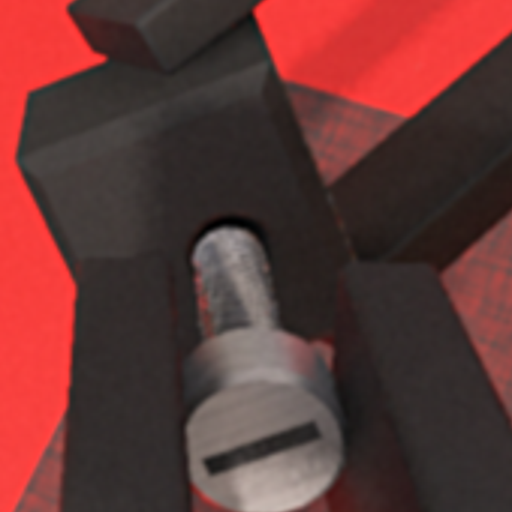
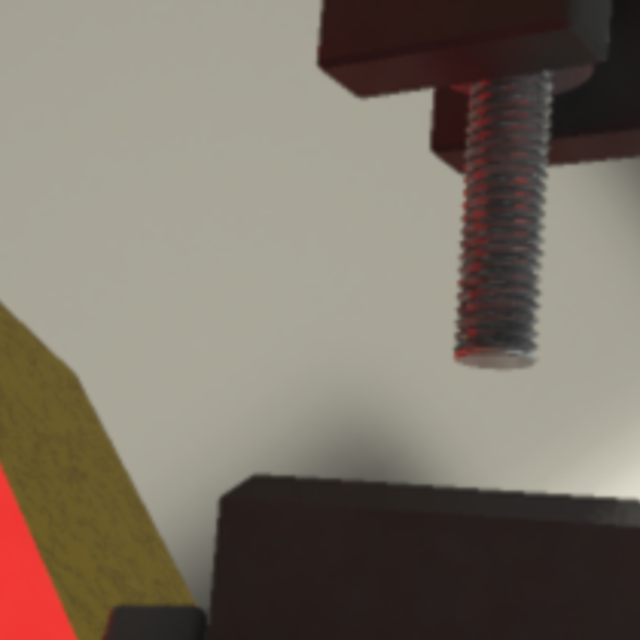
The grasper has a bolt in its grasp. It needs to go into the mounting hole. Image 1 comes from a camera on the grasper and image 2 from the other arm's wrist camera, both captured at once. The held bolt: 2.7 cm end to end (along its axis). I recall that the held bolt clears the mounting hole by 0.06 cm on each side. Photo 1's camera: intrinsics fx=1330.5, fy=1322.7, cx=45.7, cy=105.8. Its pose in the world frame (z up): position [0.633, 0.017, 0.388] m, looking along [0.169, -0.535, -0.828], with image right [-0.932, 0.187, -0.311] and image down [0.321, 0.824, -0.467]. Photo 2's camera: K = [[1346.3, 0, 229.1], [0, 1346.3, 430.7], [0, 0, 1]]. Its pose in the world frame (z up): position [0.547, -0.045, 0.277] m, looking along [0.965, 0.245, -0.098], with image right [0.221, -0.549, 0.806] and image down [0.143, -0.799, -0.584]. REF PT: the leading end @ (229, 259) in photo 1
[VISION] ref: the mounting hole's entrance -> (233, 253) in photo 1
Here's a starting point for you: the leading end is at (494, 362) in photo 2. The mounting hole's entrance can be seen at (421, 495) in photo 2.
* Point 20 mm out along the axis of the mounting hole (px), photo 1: (253, 368)
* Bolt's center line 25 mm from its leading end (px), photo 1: (258, 429)
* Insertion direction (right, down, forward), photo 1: [0.05, -0.34, 0.94]
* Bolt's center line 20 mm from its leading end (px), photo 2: (510, 90)
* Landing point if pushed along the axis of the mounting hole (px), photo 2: (486, 499)
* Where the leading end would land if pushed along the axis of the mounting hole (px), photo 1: (220, 210)
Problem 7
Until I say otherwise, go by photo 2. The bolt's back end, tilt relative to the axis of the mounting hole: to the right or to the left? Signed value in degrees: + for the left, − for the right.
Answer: 0.0
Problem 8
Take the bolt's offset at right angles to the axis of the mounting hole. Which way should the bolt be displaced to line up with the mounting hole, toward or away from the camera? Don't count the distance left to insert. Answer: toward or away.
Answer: away
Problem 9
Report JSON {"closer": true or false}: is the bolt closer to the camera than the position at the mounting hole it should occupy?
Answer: {"closer": true}
